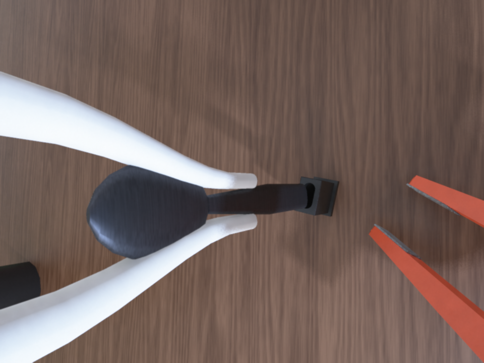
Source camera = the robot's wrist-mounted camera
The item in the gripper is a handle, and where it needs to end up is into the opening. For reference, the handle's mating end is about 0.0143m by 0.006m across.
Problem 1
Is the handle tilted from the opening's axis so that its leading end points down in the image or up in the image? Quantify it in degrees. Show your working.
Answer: Leading end at (304, 195)
50 mm back along its center line: (259, 199)
If it were straight, that would be at (270, 194)
The difference has a component of 5.8 px down in the image
At about 2.27 px/mm, that's 5.8 / 2.27 = 2.6 mm
Its tail end leans asin(2.6 / 50) = 3° that way, so its leading end points up in the image
Answer: Up, 3°
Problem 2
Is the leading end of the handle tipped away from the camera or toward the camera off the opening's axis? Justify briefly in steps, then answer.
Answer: If it were straight, the handle would be seen about 16° from end-on
It's seen about 23° from end-on
Its tail end leans 23 - 16 = 7° away from the camera, so its leading end points toward the camera
Answer: Toward
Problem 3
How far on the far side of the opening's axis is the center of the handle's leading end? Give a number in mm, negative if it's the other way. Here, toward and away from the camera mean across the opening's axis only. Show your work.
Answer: Leading end at (304, 195), opening at (307, 195)
Gap along the axis ≈ 4.3 mm
Pushed straight in, it lands at (306, 195)
Its miss has a component of 1.3 px away from the camera
Scale that way ≈ 1.65 px/mm
Offset = 1.3 / 1.65 = 0.8 mm
Answer: 0.8
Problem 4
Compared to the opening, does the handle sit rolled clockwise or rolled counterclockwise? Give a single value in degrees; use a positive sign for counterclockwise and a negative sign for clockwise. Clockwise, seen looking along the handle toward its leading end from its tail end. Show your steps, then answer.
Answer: Across its leading end, its midline runs from (303, 188) to (304, 203)
Matched to the opening, that would run from (305, 188) to (302, 202)
So it's rolled about 16° counterclockwise
Answer: 16
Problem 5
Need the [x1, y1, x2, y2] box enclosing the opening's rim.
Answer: [300, 182, 315, 208]
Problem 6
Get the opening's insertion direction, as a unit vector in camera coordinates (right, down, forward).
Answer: [0.48, 0.05, 0.87]
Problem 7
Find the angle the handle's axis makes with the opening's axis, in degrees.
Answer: 7°
